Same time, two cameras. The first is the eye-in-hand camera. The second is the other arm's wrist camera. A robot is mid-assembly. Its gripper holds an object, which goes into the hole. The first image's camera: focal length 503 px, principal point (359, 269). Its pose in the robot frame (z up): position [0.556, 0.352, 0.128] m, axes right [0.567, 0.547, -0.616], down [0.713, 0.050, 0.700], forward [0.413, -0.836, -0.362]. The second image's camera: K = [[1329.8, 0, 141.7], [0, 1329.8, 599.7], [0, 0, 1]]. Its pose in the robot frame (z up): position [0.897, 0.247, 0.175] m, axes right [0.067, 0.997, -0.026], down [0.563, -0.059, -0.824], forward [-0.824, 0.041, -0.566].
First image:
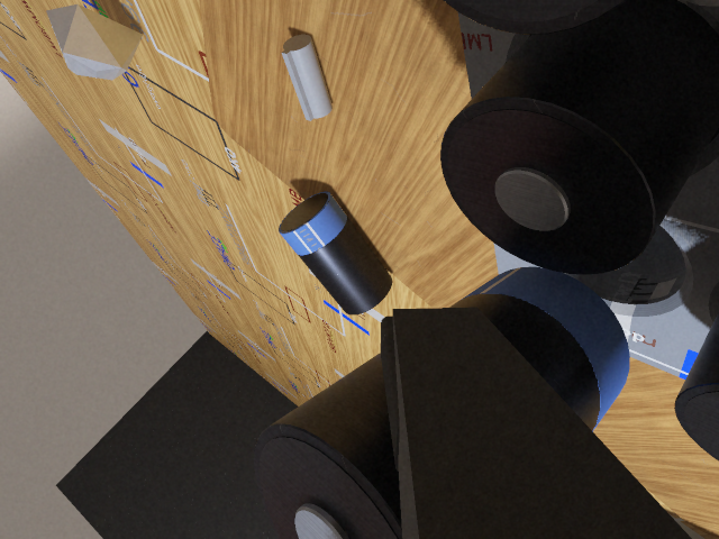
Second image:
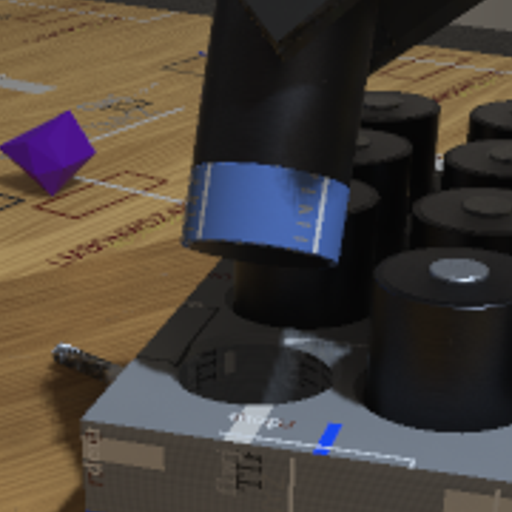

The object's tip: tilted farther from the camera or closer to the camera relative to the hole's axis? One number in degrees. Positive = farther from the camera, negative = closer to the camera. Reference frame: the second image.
-27
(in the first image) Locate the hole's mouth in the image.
(597, 258)
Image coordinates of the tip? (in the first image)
(543, 341)
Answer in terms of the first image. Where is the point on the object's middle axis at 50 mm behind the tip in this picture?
(387, 489)
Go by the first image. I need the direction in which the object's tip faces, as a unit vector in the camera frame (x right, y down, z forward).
[0.68, -0.32, 0.66]
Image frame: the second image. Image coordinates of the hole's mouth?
(255, 366)
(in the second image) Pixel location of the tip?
(258, 255)
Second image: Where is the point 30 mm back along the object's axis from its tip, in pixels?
(280, 106)
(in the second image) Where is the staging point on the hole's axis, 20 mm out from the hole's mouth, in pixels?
(257, 278)
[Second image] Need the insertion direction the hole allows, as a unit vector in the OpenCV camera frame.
[0.03, 0.82, 0.57]
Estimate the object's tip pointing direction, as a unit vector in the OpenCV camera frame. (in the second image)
[-0.14, 0.98, 0.14]
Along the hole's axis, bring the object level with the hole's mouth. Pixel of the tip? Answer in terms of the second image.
(255, 366)
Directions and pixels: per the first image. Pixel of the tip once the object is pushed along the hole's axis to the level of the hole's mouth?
(597, 258)
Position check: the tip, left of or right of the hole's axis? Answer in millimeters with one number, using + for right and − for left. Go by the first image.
0.0
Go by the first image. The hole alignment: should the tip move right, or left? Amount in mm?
0.0 mm
